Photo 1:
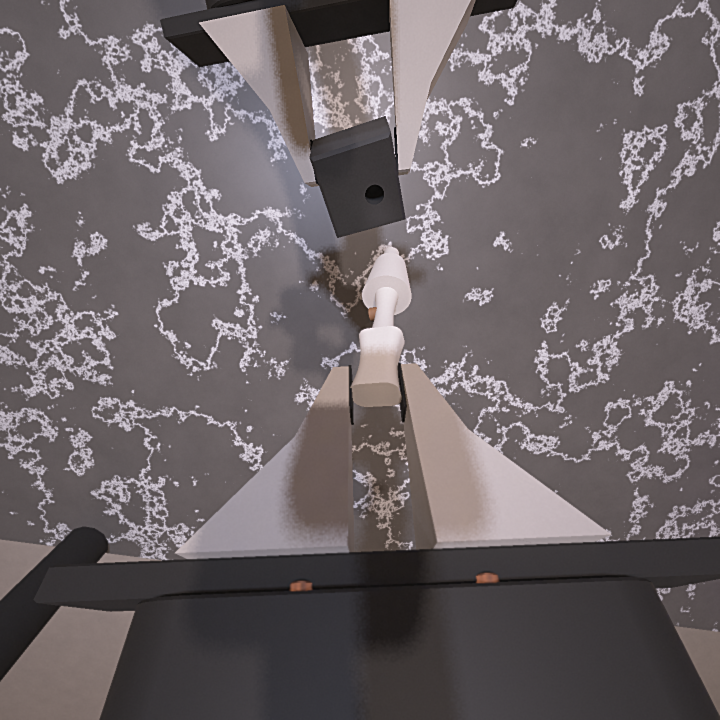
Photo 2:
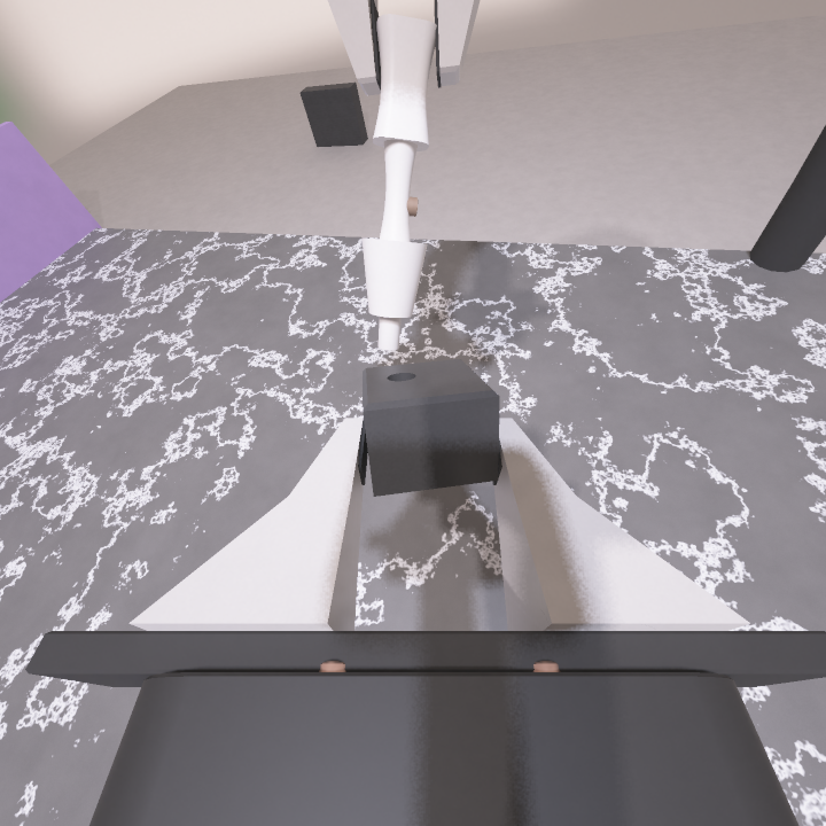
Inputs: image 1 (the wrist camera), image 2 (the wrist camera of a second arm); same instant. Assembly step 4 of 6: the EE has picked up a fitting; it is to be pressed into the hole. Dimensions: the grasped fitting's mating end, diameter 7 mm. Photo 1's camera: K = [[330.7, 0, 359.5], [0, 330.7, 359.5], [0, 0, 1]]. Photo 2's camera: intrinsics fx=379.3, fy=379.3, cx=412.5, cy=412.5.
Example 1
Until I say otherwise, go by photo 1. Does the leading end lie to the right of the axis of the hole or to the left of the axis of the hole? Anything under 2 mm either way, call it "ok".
Right
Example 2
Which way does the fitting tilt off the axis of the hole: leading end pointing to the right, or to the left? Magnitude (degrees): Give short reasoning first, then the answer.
Leading end at [391, 253]
50 mm back along its center line: [383, 326]
If it were straight, that would be at [404, 327]
The difference has a component of 20.9 px to the left
At about 2.8 px/mm, that's 20.9 / 2.8 = 7.5 mm
Its back end leans asin(7.5 / 50) = 9° that way, so its leading end points to the right
=> Right, 9°
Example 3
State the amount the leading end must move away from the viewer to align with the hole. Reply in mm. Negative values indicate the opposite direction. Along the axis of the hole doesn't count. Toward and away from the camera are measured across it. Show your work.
Photo 1: leading end at [391, 253], hole at [374, 194]
Photo 2: leading end at [388, 348], hole at [401, 376]
Let g be the gap along the axis, d the offset away from photo 1's camera, and s the offset to the right in photo 1
s ≈ 3.0 mm
In photo 1 it looks 25.3 mm out along the axis: 0.37 g + 0.93 d - 0.02 s = 25.3
In photo 2 it looks 9.9 mm out along the axis: 0.96 g + 0.28 d - 0.01 s = 9.9
Solving: g = 2.7 mm, d = 26.2 mm
=> -26.2
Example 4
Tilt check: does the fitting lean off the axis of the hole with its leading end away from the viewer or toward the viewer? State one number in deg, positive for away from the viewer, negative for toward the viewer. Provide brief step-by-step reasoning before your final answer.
If it were straight, the fitting would be seen about 31° from end-on
It's seen about 30° from end-on
Its back end leans 31 - 30 = 1° toward the viewer, so its leading end points away from the viewer
=> 1
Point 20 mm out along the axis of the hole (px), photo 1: [377, 217]
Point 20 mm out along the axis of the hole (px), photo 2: [395, 300]
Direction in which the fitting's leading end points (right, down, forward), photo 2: [-0.08, 0.91, 0.40]
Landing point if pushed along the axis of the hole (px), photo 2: [389, 355]
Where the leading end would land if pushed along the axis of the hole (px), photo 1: [390, 250]
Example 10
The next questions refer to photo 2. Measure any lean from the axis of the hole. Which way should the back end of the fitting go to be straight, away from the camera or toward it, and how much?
Away from the camera, 2 degrees.
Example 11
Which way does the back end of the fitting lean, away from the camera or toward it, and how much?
Toward the camera, 2 degrees.
